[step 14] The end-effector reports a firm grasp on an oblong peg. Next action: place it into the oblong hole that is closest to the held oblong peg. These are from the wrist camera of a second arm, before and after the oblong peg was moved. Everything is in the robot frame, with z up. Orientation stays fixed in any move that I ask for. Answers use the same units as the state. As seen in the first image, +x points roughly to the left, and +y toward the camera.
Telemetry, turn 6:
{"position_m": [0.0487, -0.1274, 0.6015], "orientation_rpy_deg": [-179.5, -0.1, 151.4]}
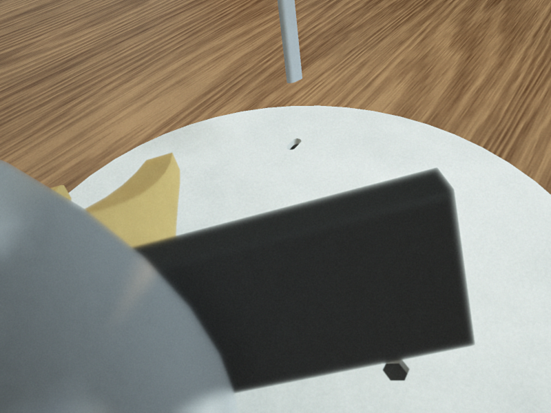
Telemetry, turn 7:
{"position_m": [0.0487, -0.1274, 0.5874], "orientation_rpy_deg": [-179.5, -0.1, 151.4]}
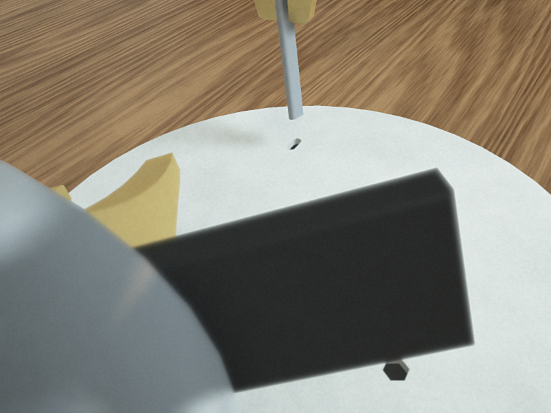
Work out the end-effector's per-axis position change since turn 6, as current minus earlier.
[0.0000, 0.0000, -0.0141]
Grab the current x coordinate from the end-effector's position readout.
0.0487
